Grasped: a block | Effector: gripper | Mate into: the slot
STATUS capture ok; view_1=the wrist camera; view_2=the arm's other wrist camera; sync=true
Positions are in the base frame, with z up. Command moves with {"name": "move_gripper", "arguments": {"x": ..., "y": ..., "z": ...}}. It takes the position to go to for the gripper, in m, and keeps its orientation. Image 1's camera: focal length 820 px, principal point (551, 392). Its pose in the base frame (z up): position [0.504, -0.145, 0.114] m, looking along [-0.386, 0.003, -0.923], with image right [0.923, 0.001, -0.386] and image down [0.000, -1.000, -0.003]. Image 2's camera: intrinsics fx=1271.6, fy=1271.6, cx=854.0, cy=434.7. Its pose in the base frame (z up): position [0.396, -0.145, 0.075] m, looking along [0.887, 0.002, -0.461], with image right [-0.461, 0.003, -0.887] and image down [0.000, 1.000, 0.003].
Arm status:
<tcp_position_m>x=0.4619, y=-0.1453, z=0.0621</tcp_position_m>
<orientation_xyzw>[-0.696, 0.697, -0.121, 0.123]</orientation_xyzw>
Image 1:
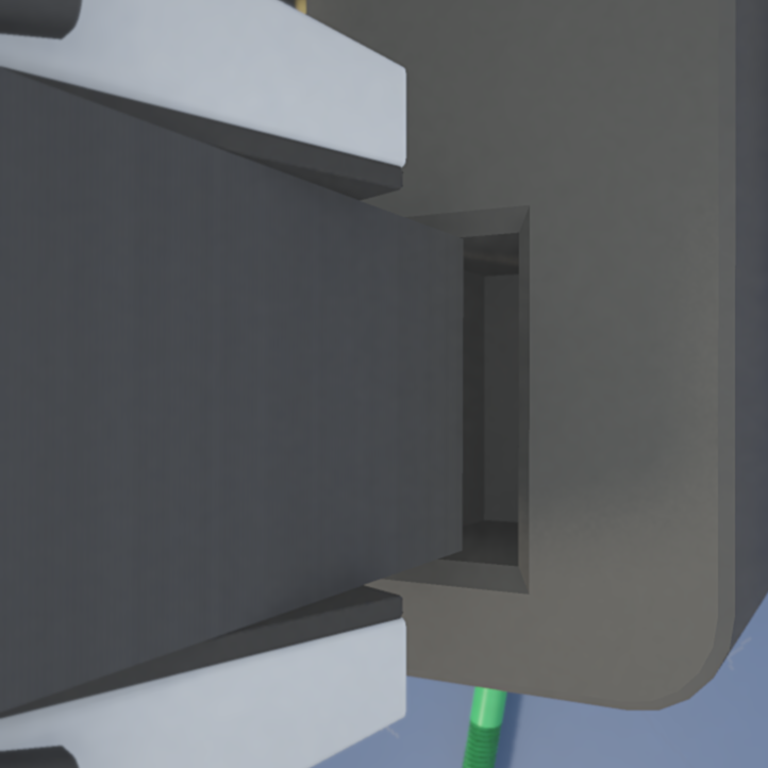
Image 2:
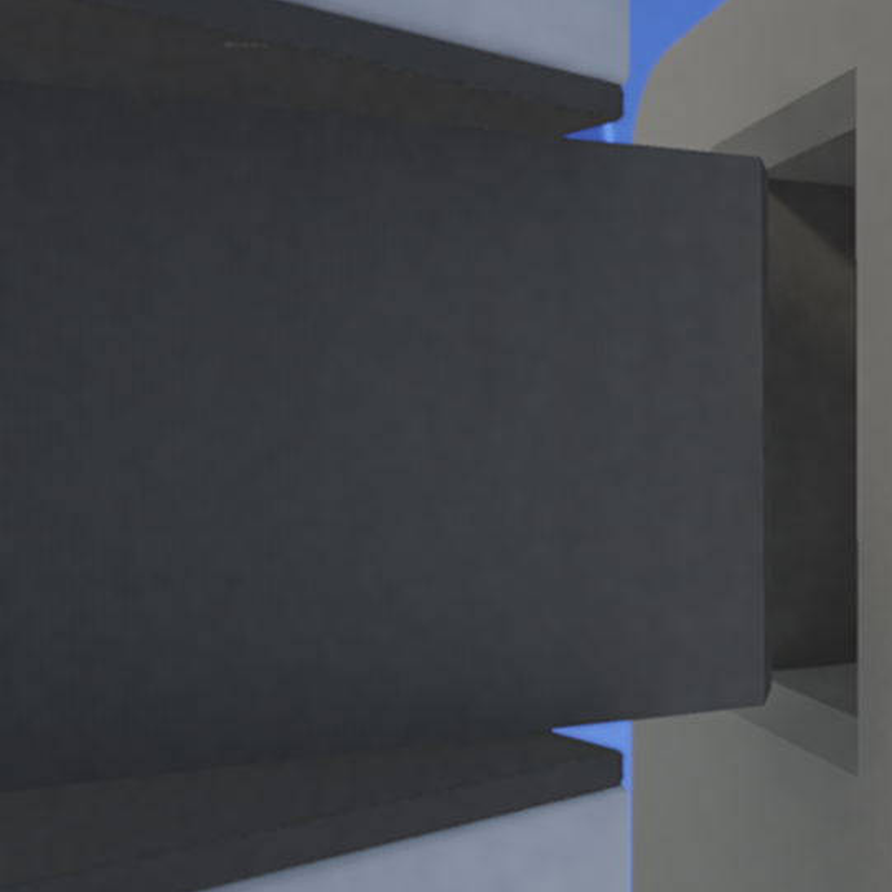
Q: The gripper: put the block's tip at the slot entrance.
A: {"name": "move_gripper", "arguments": {"x": 0.4628, "y": -0.1458, "z": 0.0589}}
